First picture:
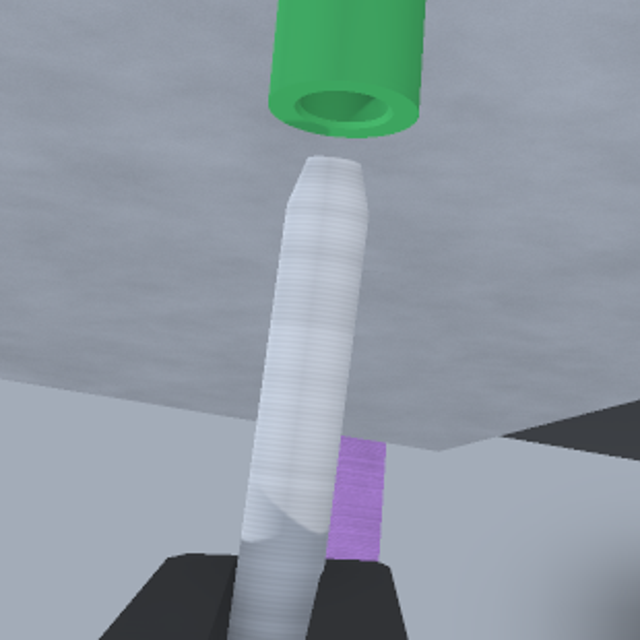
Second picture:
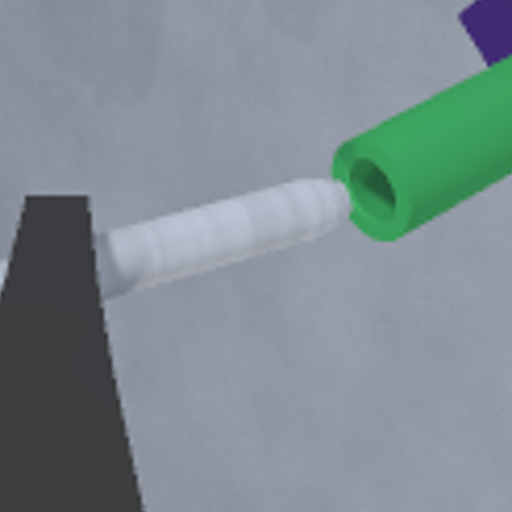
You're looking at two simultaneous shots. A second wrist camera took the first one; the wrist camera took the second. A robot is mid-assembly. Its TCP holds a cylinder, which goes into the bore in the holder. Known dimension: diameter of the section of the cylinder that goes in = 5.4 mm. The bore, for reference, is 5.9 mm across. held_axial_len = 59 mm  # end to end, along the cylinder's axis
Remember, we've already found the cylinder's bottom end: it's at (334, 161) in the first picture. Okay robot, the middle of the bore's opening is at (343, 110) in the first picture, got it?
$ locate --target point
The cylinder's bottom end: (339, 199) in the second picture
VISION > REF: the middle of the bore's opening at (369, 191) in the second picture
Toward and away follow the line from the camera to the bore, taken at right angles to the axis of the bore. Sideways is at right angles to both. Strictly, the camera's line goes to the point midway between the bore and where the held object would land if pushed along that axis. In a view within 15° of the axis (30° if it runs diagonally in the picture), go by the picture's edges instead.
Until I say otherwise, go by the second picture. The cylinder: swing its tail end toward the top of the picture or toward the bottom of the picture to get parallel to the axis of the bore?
Down
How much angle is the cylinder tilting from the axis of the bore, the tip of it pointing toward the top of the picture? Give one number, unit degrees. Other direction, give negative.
-11
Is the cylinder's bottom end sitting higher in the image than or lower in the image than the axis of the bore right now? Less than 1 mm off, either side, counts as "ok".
ok
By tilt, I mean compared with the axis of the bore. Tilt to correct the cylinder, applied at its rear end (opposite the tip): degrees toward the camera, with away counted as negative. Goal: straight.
4°
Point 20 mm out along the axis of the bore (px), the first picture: (319, 409)
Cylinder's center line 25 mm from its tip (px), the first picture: (282, 553)
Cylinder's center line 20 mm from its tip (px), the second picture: (148, 254)
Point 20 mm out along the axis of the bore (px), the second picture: (207, 280)
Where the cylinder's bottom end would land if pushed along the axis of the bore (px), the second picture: (366, 185)
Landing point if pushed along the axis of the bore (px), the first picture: (338, 112)
